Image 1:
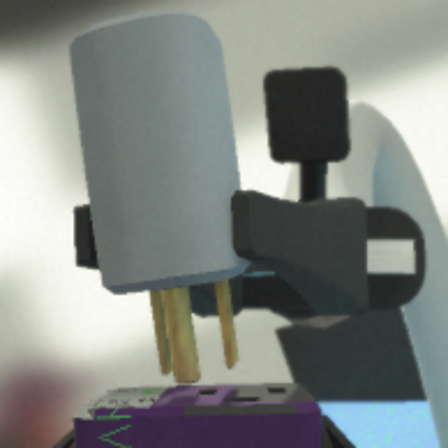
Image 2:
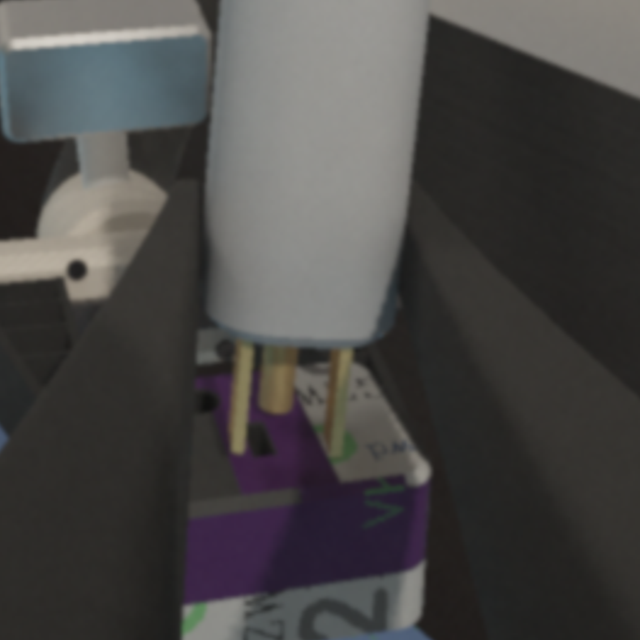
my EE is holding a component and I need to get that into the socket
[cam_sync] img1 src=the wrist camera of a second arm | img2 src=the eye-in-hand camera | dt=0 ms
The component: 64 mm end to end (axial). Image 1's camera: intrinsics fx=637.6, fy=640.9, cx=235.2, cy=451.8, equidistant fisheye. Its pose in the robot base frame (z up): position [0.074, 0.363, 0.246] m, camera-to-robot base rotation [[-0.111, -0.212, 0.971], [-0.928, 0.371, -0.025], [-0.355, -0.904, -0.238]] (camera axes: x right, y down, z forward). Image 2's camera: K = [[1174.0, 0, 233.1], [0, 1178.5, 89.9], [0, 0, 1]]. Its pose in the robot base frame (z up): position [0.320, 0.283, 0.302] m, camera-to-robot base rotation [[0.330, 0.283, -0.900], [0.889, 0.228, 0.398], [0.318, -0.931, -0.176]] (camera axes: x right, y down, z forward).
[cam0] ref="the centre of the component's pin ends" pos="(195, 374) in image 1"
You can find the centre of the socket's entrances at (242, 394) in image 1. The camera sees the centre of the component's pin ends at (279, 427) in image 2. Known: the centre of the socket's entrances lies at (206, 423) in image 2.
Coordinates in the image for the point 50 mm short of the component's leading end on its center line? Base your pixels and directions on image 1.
(157, 107)
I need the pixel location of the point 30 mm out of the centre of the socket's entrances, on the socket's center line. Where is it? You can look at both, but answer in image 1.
(237, 222)
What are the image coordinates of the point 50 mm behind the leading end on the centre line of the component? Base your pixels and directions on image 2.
(314, 63)
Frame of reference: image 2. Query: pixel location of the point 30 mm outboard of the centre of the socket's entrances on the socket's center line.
(205, 226)
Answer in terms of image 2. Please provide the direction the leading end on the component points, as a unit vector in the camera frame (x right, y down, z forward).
[-0.08, 0.98, 0.17]
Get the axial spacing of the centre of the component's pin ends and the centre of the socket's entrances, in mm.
3.0 mm
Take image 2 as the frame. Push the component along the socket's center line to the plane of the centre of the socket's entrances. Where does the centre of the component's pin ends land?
(279, 447)
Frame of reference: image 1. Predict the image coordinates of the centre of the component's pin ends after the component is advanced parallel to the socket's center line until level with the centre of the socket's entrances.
(195, 390)
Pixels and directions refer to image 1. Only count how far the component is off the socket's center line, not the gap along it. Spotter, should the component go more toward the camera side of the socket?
Yes
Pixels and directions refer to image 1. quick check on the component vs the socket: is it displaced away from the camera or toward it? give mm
away from the camera, 7.9 mm
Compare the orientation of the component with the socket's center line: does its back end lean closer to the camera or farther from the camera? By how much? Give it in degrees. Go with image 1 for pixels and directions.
Closer, 6°
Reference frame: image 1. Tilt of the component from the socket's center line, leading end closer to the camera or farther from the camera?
Farther
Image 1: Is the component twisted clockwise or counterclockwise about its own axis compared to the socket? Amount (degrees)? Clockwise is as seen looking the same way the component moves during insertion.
Clockwise, 9°
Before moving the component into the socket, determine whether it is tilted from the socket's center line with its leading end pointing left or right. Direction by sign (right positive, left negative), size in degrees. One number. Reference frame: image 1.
6
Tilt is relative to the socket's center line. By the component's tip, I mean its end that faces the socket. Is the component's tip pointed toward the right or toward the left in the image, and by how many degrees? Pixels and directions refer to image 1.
Toward the right, 6°
